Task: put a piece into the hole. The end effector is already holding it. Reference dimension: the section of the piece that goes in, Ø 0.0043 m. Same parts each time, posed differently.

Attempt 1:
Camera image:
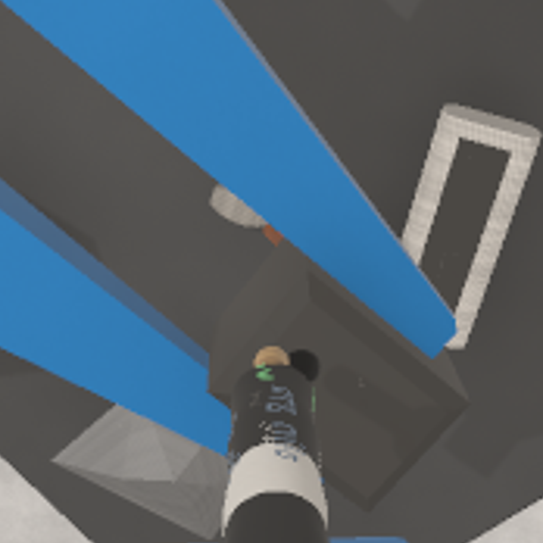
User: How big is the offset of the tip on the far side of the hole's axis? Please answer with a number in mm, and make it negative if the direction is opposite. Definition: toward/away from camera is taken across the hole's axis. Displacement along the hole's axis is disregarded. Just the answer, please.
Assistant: -4.7
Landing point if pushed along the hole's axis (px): (270, 337)

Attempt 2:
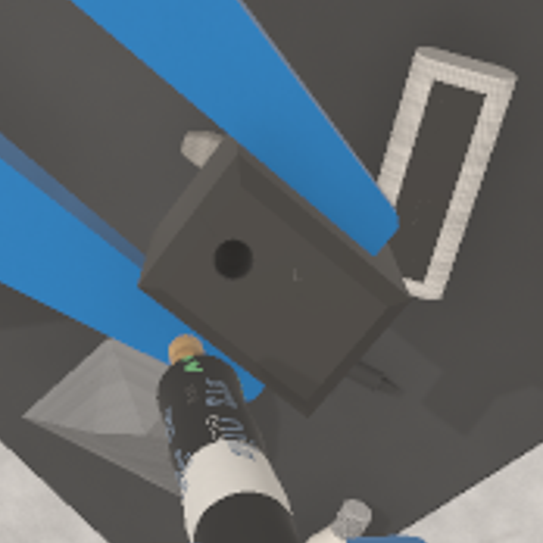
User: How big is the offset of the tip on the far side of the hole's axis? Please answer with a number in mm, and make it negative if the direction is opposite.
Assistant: 8.7
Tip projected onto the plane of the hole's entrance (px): (189, 322)

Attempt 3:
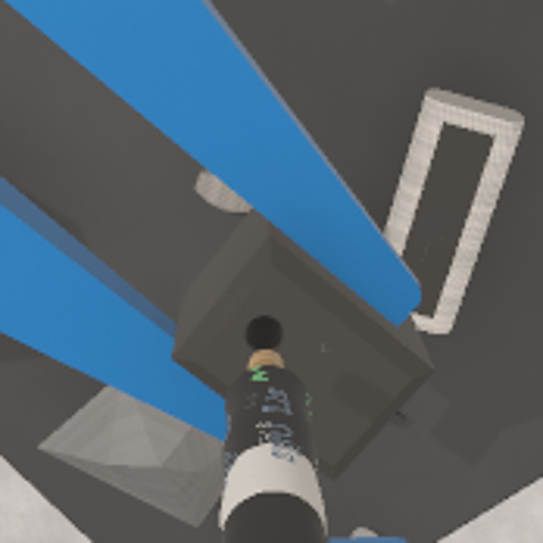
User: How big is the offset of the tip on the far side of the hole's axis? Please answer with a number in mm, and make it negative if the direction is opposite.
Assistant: 0.0
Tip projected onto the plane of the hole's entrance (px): (264, 334)

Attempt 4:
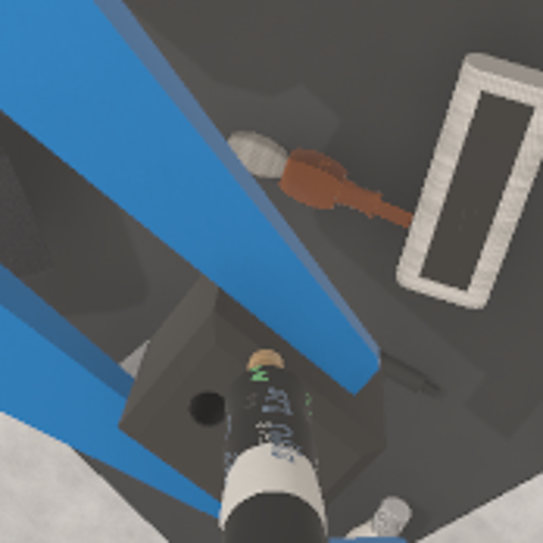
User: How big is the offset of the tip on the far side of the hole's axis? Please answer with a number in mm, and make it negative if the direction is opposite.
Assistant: -9.1
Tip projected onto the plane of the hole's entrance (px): (267, 354)

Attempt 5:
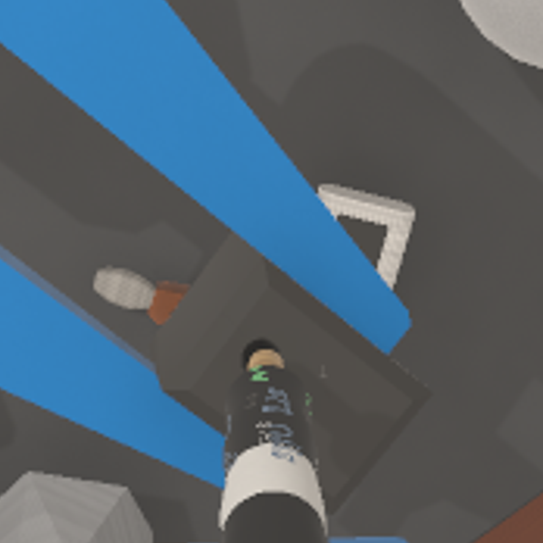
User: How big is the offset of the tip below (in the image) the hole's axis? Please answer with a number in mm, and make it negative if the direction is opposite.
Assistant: -0.1
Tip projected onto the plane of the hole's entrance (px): (260, 358)

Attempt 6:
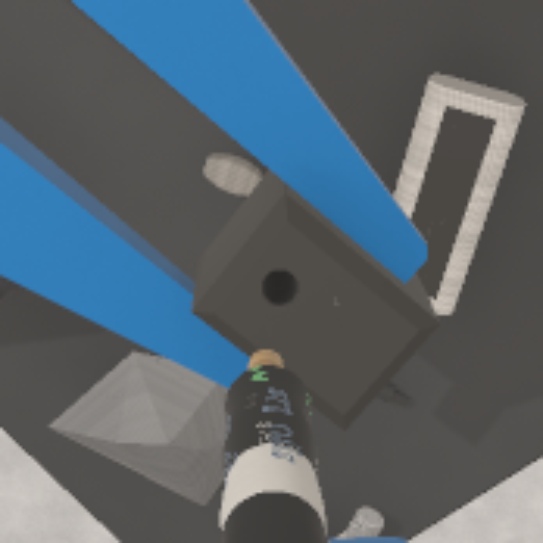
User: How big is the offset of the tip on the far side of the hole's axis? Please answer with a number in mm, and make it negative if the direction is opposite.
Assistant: 2.8
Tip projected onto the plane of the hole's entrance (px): (263, 309)

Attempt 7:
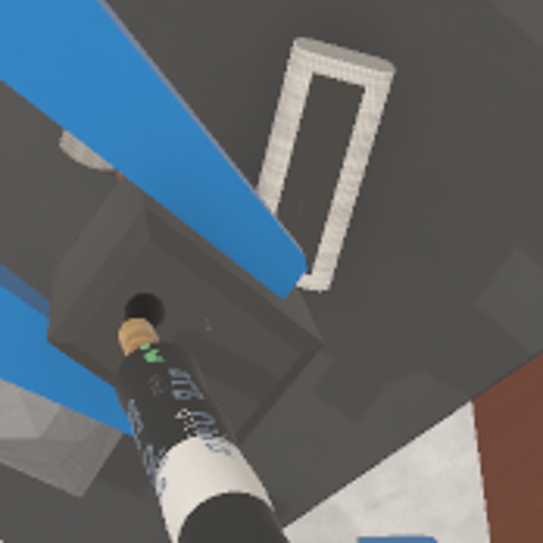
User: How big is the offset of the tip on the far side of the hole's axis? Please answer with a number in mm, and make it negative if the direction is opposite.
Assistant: 0.2
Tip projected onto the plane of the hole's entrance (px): (134, 315)

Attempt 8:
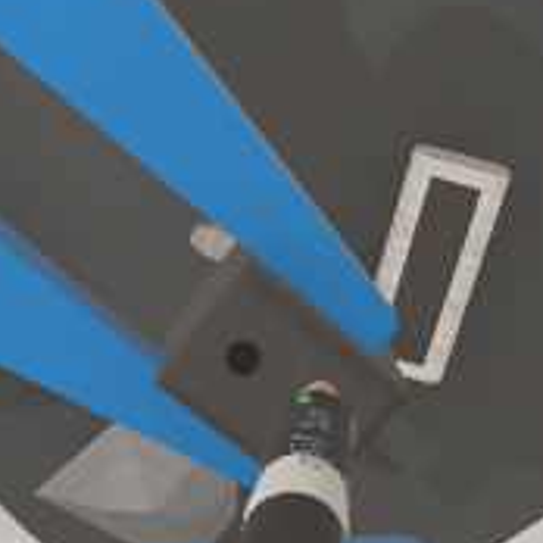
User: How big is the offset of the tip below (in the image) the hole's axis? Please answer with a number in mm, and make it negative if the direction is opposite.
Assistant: 0.5
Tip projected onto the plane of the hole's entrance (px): (313, 362)
